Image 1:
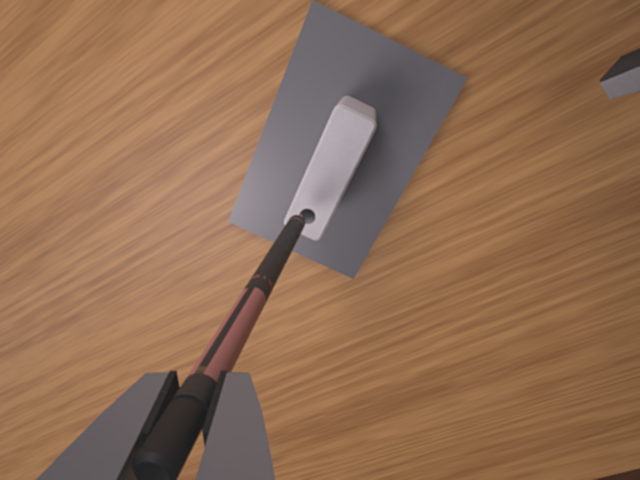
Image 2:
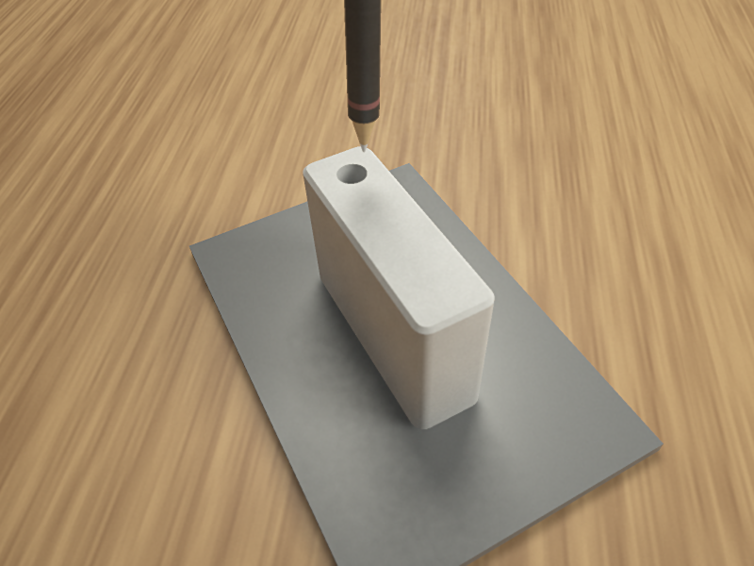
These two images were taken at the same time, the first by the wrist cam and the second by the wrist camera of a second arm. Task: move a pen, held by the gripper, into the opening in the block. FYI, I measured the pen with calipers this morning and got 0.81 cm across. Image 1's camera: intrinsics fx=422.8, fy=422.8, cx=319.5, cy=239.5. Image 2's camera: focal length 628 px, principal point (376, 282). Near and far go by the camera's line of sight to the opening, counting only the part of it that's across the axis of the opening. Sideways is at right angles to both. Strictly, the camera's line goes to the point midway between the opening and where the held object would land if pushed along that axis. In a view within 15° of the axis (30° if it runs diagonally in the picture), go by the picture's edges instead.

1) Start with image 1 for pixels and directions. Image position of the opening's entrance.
(307, 216)

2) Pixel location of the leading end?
(301, 215)

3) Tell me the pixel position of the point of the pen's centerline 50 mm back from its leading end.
(279, 253)

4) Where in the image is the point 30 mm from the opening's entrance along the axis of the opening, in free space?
(297, 239)

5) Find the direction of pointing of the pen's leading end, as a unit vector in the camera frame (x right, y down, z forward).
[0.12, -0.34, 0.93]

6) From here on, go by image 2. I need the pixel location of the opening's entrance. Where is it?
(351, 173)

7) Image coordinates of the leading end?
(363, 151)

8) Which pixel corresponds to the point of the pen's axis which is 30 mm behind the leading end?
(363, 49)

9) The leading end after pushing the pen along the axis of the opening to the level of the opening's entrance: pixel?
(365, 175)

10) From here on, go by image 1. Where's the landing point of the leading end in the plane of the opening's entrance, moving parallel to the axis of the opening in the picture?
(303, 209)

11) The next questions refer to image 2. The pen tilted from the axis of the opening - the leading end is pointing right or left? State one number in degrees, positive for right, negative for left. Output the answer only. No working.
-3

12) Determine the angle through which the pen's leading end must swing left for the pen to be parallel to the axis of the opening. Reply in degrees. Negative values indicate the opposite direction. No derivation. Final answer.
-3

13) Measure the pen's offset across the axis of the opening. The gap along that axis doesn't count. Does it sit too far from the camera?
No.

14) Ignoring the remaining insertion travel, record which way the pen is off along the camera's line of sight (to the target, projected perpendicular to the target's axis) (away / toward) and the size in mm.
Toward, 1 mm

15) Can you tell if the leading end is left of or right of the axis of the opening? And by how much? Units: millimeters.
Right, 4 mm

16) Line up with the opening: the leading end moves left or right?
Left

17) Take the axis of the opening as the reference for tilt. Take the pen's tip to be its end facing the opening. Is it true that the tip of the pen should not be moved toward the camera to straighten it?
No

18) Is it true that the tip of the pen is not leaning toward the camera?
Yes
